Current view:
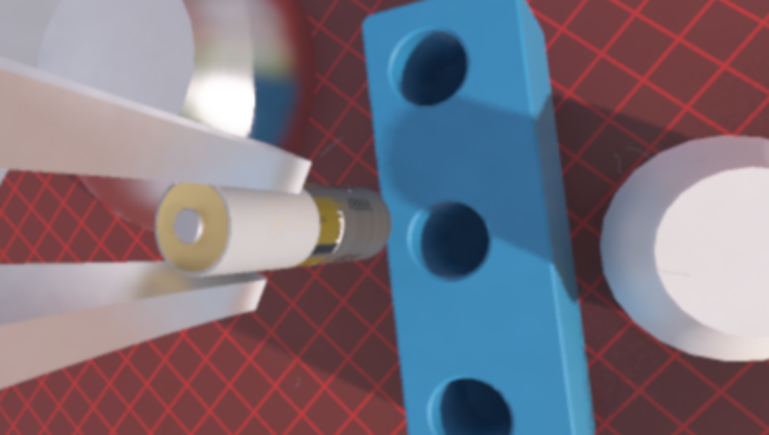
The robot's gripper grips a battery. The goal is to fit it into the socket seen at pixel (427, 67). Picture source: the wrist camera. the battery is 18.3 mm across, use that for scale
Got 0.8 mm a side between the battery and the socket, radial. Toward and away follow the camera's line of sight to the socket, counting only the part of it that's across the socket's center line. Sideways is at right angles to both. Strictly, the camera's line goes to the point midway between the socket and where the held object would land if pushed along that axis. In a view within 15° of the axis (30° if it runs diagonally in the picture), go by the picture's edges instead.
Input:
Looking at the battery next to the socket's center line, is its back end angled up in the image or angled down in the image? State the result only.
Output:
Down
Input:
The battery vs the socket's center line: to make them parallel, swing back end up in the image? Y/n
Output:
Yes
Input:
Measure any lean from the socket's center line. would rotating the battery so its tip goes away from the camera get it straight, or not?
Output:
yes
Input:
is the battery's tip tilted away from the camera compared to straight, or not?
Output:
no
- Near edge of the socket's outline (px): (463, 77)
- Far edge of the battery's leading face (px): (329, 210)
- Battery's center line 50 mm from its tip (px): (241, 225)
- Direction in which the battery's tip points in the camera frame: [0.58, -0.01, 0.82]
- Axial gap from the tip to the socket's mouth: 0.0140 m
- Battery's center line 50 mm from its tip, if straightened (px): (264, 219)
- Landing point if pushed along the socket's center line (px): (377, 224)
